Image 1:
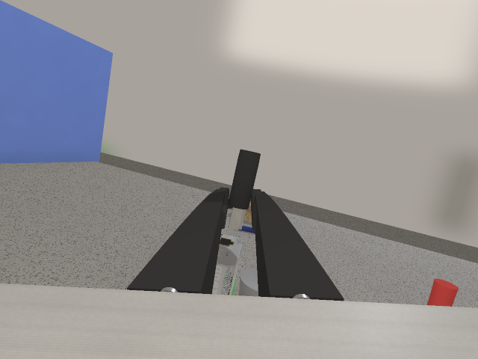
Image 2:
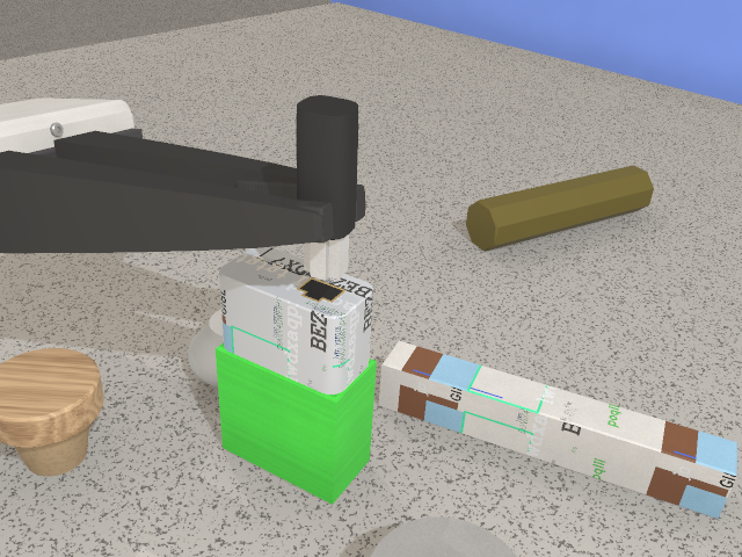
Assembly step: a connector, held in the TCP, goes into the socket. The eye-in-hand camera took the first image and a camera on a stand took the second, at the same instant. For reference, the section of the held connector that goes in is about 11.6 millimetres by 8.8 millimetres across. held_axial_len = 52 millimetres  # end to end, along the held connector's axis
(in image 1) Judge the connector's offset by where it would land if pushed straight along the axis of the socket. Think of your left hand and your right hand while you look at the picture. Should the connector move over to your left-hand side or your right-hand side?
It should move over to the left-hand side.
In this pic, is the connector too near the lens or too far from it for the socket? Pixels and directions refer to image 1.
Too far
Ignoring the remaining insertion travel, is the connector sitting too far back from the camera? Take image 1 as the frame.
Yes.
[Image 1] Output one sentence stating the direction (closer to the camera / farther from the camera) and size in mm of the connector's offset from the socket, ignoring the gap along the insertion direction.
The connector is 3.5 mm farther from the camera.
